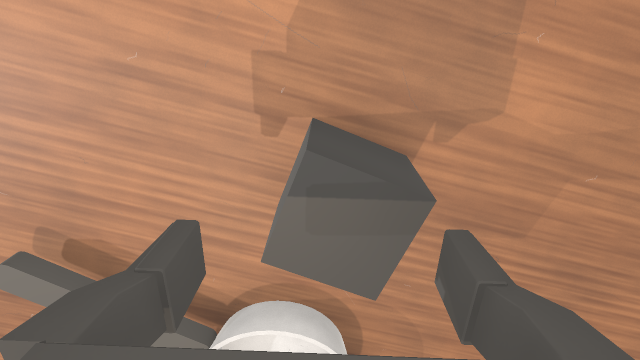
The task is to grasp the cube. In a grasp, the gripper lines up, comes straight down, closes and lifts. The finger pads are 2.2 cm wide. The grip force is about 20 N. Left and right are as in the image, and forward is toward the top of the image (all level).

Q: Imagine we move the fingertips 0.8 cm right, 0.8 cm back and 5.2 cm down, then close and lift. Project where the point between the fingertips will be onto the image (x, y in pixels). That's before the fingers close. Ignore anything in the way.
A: (338, 207)

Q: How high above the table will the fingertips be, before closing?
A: 3.6 cm

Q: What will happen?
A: It's held firmly, and lifts cleanly.

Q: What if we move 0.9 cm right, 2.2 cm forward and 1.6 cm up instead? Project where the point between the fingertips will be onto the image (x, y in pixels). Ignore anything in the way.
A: (348, 224)

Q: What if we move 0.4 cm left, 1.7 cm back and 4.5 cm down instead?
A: (313, 228)

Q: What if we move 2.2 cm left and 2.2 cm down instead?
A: (270, 222)

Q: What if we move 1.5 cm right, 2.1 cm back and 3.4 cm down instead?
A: (352, 247)

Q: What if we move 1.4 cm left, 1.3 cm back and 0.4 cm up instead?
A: (283, 285)

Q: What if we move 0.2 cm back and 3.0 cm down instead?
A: (322, 218)

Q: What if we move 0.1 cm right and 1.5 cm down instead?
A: (322, 231)
